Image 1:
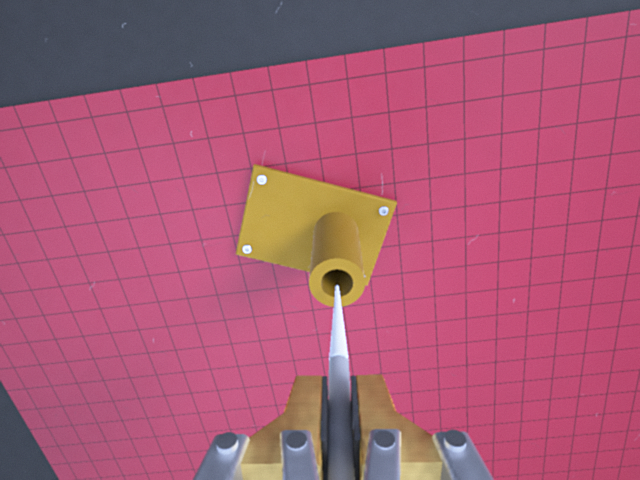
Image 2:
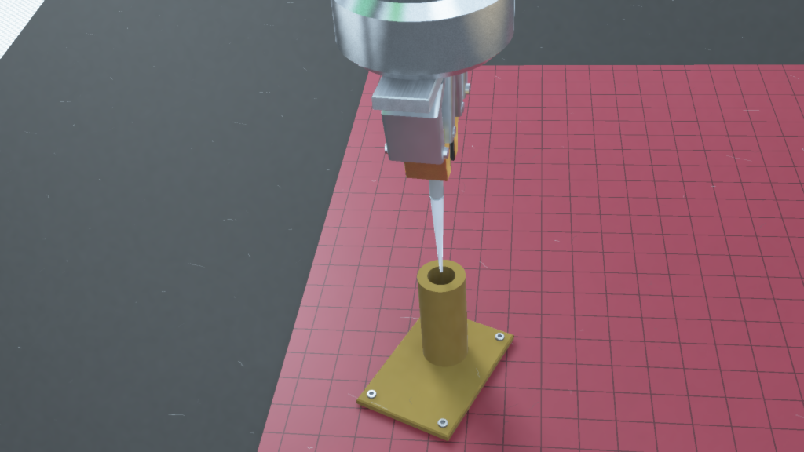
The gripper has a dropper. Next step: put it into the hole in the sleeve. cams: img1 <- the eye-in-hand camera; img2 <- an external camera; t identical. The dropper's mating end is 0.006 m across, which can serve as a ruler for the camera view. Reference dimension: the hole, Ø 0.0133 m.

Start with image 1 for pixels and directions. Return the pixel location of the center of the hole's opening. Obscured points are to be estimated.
(337, 283)
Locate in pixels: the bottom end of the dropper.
(337, 286)
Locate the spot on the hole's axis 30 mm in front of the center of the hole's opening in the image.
(338, 328)
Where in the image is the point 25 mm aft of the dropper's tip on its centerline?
(337, 323)
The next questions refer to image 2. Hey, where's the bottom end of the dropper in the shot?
(441, 271)
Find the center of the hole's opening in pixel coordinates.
(441, 275)
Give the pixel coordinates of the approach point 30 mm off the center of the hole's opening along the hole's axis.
(438, 226)
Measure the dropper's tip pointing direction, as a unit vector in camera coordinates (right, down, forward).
[0.07, 0.78, 0.63]
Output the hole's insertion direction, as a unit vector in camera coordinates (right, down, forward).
[0.07, 0.78, 0.63]
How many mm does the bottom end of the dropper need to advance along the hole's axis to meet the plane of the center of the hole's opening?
2.6 mm
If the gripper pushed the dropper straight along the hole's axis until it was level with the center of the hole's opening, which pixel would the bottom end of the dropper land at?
(441, 275)
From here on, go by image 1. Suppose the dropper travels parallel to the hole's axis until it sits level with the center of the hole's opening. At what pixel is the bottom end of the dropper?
(337, 283)
